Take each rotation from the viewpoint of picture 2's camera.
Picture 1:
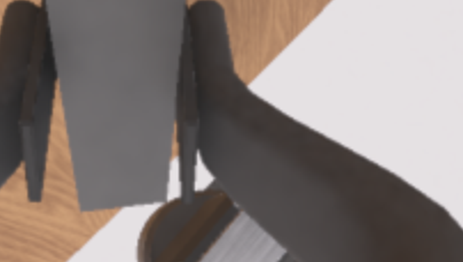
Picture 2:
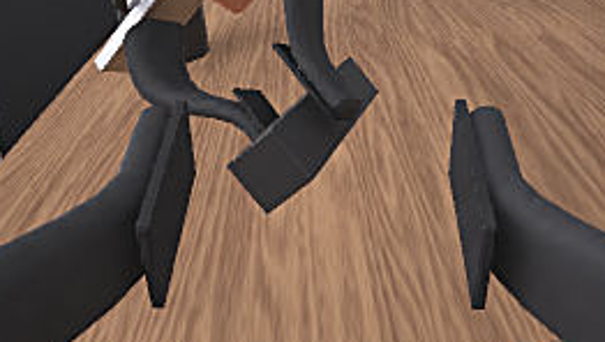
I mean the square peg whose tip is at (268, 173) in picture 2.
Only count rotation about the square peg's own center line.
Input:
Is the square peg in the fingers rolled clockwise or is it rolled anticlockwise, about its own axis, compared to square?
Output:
Clockwise

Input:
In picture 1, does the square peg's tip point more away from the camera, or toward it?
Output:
Away
